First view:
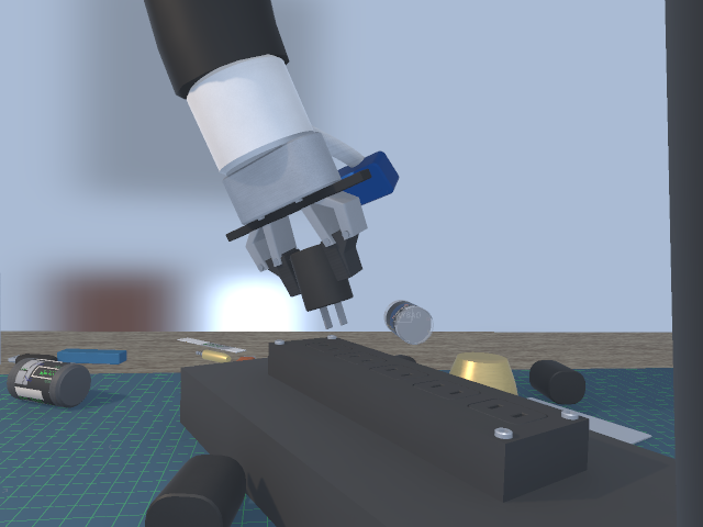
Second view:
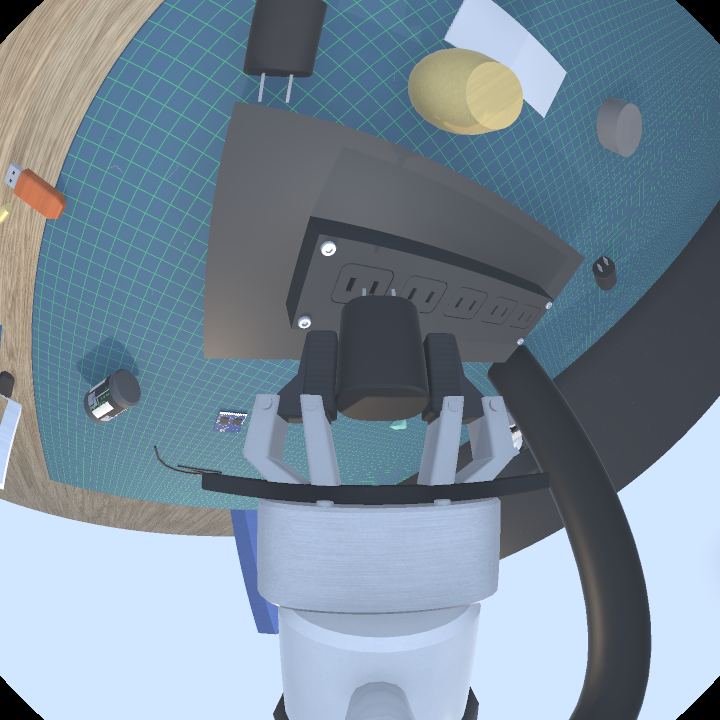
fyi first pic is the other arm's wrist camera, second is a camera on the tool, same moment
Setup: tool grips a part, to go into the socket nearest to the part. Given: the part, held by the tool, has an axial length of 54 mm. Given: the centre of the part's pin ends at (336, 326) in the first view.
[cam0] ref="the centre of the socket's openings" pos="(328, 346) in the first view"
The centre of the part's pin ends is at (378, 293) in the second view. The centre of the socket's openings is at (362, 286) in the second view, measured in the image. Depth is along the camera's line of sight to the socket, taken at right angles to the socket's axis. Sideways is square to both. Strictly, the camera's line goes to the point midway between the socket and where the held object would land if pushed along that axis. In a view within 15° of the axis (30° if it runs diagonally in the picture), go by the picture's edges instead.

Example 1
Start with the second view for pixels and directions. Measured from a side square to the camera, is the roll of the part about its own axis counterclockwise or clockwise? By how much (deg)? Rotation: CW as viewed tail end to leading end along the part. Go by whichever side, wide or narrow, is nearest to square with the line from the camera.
clockwise, 5°
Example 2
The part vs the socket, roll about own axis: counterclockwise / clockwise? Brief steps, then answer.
Across its leading end, its midline runs from (362, 293) to (394, 293)
Matched to the socket, that would run from (363, 288) to (392, 298)
So it's rolled about 22° counterclockwise
Answer: counterclockwise
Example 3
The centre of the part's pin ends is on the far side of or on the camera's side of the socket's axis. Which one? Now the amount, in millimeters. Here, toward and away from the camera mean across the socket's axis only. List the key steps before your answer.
The second view: leading end at (378, 293), socket at (362, 286)
The first view: leading end at (336, 326), socket at (328, 346)
Let g be the gap along the axis, d the offset away from the second view's camera, and s the offset to the right in the second view
s ≈ 4.5 mm
In the second view it looks 6.1 mm out along the axis: 0.64 g + 0.77 d - 0.02 s = 6.1
In the first view it looks 13.3 mm out along the axis: 0.98 g - 0.2 d - 0.04 s = 13.3
Solving: g = 13.2 mm, d = -2.9 mm
Answer: camera's side, 2.9 mm
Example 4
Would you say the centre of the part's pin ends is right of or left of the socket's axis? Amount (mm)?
right, 4.5 mm
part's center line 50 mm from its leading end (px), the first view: (314, 254)
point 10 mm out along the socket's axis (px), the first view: (329, 331)
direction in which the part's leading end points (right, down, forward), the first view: [0.30, 0.95, -0.05]
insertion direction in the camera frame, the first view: [-0.03, 1.00, 0.05]
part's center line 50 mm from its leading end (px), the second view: (381, 394)
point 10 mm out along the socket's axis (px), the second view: (369, 298)
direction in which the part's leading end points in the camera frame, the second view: [0.01, -0.83, 0.55]
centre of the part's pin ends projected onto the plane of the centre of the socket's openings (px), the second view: (368, 277)
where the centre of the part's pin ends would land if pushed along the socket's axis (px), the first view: (336, 346)
